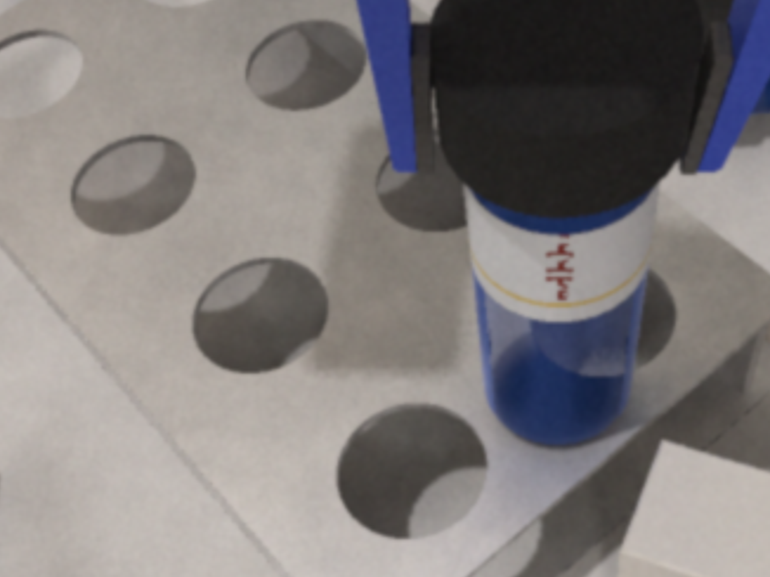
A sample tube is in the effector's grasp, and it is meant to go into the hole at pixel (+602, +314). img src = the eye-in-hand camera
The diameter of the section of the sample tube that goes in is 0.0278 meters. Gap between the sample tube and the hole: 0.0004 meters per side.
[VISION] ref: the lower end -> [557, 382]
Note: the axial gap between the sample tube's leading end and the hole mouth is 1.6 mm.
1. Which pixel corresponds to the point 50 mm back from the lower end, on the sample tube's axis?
[560, 203]

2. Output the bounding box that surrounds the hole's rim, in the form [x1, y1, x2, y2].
[529, 255, 675, 376]

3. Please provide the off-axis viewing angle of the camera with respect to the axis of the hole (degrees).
35°

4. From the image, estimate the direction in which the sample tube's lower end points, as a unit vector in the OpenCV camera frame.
[0.07, 0.43, 0.90]

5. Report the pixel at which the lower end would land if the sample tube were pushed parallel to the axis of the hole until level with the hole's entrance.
[557, 386]

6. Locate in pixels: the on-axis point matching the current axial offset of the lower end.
[602, 309]

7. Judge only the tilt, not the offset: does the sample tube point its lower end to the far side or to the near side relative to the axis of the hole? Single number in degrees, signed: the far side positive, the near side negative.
0

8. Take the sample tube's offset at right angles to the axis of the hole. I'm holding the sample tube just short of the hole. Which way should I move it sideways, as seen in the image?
Right.

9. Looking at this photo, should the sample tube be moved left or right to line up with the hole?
It should be moved right.

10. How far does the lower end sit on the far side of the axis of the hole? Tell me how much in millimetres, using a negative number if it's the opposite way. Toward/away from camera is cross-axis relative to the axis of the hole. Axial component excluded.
-16
